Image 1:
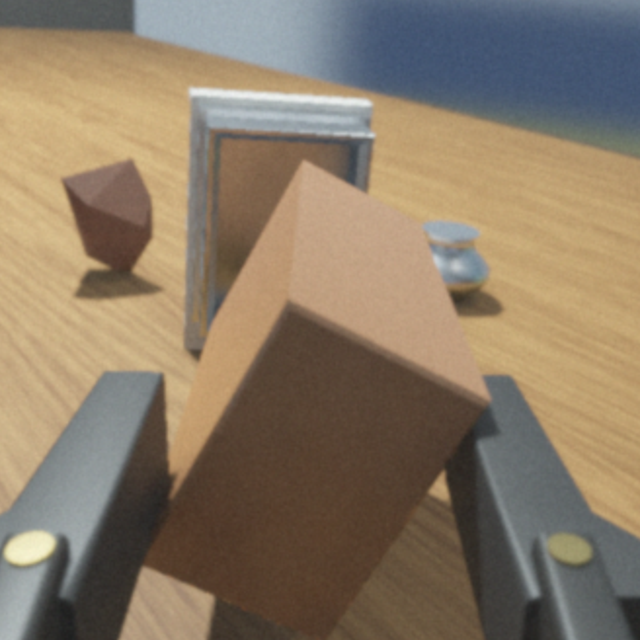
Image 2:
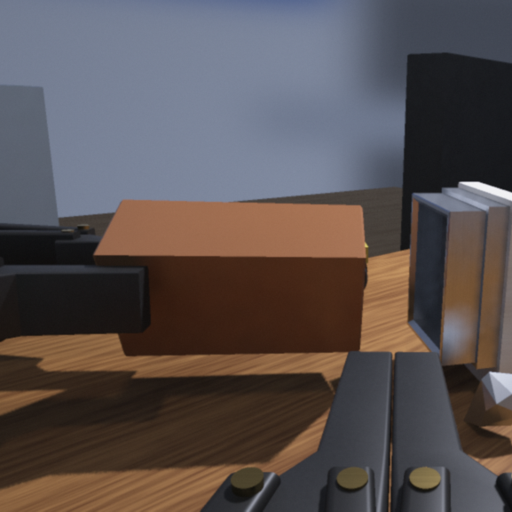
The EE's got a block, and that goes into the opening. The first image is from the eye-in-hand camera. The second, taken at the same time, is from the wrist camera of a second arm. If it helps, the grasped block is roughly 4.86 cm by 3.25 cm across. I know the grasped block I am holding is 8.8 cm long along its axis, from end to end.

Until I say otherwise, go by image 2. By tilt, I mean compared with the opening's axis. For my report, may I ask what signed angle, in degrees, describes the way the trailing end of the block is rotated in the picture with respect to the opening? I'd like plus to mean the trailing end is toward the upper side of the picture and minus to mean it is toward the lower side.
+3.2°

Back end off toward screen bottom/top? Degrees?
Toward screen top, 3.2°

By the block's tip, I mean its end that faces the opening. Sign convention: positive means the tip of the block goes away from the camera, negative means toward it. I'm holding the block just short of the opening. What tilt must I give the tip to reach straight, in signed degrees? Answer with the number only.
9.0

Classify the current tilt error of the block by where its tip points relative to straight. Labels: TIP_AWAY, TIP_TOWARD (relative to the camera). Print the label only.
TIP_TOWARD

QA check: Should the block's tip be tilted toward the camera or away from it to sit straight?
The tip should be tilted 9.0° away from the camera.

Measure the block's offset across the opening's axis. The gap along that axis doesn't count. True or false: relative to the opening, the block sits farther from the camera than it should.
False

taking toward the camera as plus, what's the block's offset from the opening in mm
+3.6 mm
